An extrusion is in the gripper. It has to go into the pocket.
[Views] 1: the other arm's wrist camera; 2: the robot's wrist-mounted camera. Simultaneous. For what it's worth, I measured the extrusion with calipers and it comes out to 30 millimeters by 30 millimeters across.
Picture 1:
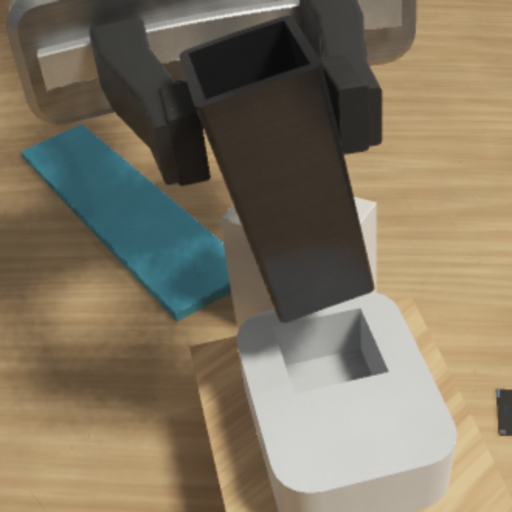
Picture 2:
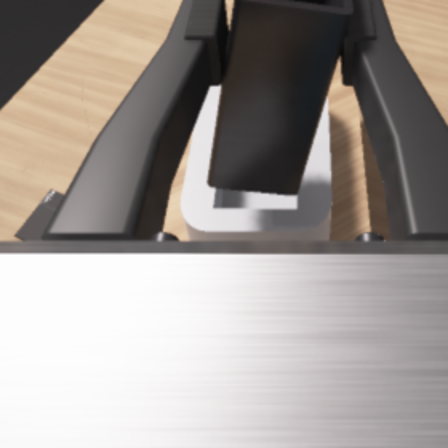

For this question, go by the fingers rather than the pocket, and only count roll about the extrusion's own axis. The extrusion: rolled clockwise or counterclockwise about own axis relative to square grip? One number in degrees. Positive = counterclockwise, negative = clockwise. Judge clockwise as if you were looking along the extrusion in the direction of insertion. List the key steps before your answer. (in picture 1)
Across its tip, its midline runs from (268, 290) to (361, 257)
Square in the fingers, that would run from (268, 290) to (361, 257)
So it's rolled about 0°
So: 0

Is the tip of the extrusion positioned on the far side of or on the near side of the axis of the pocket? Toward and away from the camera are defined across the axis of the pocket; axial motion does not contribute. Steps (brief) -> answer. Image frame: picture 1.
Picture 1: tip at (315, 273), pocket at (329, 348)
Picture 2: tip at (255, 151), pocket at (257, 169)
Let g be the gap along the axis, d the offset away from picture 1's camera, and s the offset to the right in picture 1
s ≈ -3.1 mm
In picture 1 it looks 23.0 mm out along the axis: 0.69 g + 0.72 d + 0.01 s = 23.0
In picture 2 it looks 5.8 mm out along the axis: 0.53 g - 0.79 d + 0.31 s = 5.8
Solving: g = 24.9 mm, d = 8.1 mm
So: Far side

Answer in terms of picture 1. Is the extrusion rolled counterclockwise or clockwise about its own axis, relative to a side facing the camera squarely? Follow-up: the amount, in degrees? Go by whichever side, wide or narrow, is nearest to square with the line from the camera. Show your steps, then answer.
Across its tip, its midline runs from (268, 290) to (361, 257)
Square to the camera, that would run from (267, 288) to (362, 259)
So it's rolled about 3° counterclockwise
So: Counterclockwise, 3°

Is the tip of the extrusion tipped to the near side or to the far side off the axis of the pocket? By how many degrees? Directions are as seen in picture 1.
Far side, 5°

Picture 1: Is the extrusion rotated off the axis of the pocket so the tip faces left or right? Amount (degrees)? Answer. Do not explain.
Right, 10°

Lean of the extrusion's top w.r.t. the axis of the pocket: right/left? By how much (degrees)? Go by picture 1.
Left, 10°
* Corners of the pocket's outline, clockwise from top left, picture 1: (272, 326), (360, 307), (389, 372), (294, 394)
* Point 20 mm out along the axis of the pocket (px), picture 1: (327, 302)
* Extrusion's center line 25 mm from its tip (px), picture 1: (296, 214)
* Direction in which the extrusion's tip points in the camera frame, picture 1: [0.22, 0.53, 0.82]
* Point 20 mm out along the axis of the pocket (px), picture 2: (254, 138)
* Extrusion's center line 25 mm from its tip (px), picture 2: (266, 102)
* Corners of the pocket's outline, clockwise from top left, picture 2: (222, 135), (297, 135), (296, 208), (212, 208)
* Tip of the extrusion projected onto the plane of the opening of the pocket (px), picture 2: (259, 191)
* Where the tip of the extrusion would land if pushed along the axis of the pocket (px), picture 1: (318, 331)
